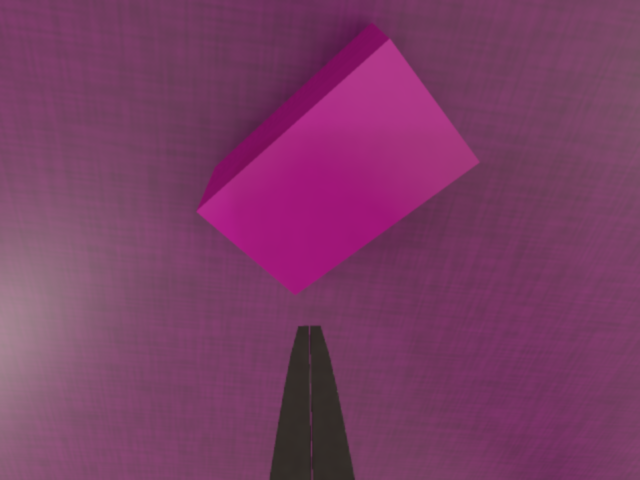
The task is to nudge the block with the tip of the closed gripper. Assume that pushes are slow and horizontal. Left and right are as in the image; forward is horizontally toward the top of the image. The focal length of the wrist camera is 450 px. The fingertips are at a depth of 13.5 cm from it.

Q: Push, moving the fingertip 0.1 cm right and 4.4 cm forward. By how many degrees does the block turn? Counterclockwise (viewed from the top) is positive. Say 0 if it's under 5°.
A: -30
